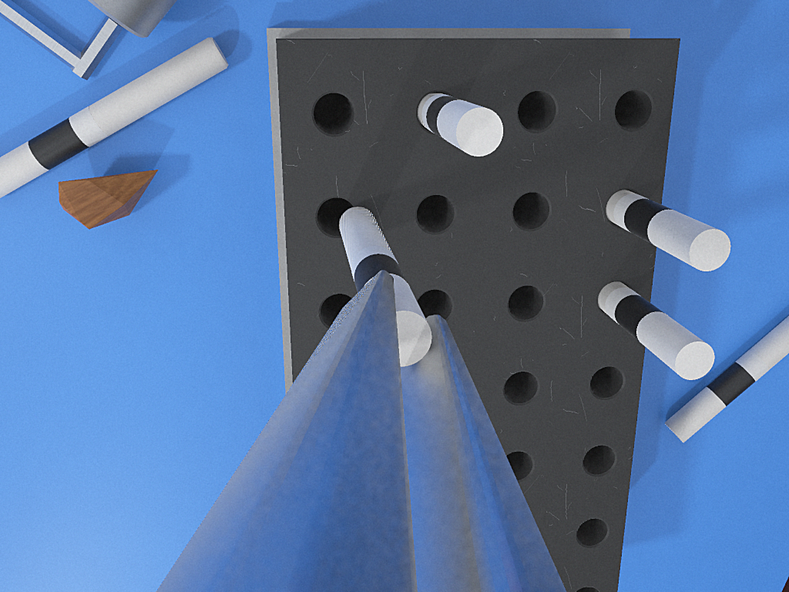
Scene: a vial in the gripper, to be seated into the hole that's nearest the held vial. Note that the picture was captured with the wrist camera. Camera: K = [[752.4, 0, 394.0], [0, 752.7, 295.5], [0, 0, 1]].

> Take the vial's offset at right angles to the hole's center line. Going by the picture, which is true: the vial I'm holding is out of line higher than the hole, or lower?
lower
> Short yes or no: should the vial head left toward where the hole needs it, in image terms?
Yes
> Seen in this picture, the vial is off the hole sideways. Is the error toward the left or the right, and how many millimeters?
Toward the right, 5.8 mm
